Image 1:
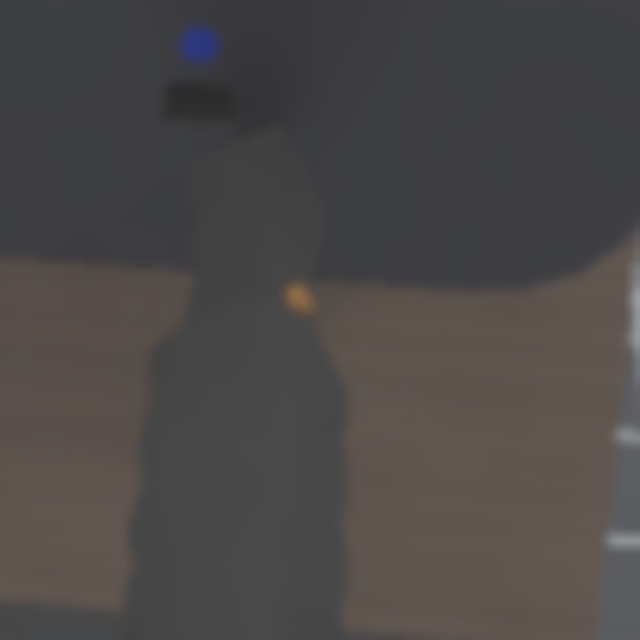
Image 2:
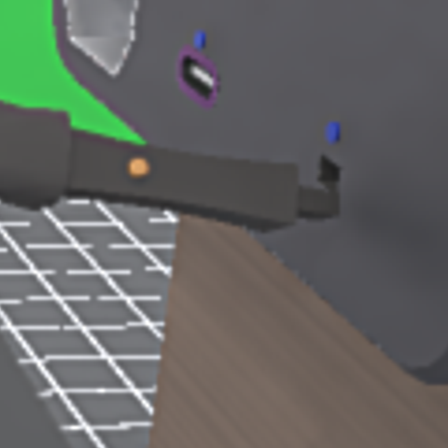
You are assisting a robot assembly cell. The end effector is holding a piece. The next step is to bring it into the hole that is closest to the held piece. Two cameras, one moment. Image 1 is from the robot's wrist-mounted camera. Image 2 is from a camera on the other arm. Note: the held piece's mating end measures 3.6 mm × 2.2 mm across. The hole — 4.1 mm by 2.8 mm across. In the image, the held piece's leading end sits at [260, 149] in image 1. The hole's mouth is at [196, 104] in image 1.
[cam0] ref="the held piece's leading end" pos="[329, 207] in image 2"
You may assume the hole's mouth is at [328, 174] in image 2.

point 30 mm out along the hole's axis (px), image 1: [171, 442]
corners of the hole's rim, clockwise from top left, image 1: [161, 82], [233, 87], [231, 126], [160, 121]
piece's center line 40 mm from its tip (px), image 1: [240, 514]
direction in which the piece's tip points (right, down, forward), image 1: [0.13, -0.28, 0.95]
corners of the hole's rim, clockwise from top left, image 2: [321, 153], [340, 168], [336, 195], [316, 180]
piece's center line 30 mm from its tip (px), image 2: [29, 157]
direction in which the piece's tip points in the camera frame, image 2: [0.97, 0.15, 0.21]
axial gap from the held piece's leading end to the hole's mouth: 1 mm
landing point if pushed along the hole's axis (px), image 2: [343, 206]
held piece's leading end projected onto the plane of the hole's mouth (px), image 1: [260, 136]
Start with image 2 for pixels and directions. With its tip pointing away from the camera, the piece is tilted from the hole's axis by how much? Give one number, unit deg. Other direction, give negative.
3.3
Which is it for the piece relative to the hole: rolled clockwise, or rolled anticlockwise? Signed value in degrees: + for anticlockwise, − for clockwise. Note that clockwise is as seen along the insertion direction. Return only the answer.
29.2
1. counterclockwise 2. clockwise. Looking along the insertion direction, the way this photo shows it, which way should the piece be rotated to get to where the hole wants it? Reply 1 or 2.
2
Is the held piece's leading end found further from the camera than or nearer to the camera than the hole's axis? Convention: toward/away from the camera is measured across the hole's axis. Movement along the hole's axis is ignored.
nearer
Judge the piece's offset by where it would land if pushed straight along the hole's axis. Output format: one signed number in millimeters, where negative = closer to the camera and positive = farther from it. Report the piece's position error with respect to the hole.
-3
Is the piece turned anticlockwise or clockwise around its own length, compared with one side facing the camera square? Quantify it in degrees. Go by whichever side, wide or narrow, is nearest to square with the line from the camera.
Can't tell exactly from this view: probably between 5.0° anticlockwise and 50.0° anticlockwise. I'd look again from closer, or from another side.
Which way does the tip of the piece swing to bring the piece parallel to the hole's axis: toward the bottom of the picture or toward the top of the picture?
up
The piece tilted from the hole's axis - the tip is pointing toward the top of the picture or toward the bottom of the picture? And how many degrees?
down, 9.4°
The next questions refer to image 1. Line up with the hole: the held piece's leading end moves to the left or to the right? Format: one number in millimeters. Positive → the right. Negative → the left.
-4
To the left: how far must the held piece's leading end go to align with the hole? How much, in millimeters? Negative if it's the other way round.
4
